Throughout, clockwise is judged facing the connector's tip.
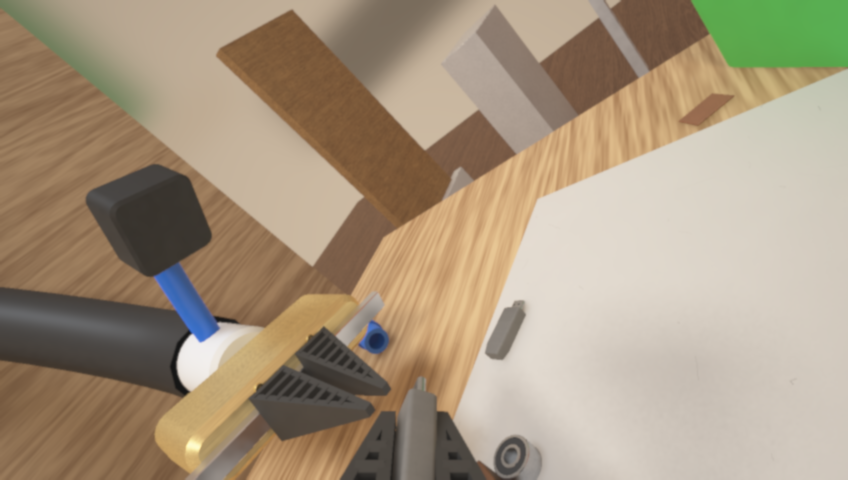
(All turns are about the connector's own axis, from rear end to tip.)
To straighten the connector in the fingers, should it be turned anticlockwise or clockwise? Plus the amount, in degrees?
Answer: 18 deg clockwise
